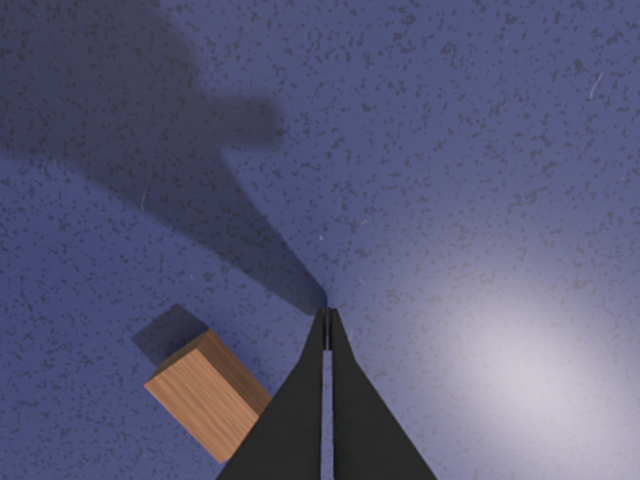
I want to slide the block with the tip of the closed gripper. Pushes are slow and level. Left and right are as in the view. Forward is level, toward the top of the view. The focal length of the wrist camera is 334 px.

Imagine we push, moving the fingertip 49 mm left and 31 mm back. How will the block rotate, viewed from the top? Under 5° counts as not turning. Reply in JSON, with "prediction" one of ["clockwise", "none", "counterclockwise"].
{"prediction": "counterclockwise"}

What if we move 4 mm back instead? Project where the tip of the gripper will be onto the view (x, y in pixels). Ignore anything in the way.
(327, 328)

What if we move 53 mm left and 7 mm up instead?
(188, 326)

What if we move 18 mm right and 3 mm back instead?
(372, 326)
